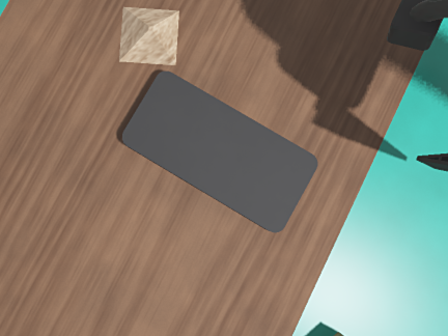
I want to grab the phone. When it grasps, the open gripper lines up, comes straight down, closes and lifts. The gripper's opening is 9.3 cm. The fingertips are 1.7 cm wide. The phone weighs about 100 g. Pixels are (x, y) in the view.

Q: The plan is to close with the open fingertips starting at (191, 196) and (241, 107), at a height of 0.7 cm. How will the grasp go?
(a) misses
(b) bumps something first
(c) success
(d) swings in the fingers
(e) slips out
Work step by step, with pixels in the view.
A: Way in: clear.
The fingers overlap it by 0.3 cm from their tips.
Width at the pads: 7.8 cm
Once gripped, the pads press on it head-on.
Weight: about 100 g
Center of mass: (218, 150), 0.1 cm horizontally from the middle of where it's gripped
The pads can hold that.
Answer: c
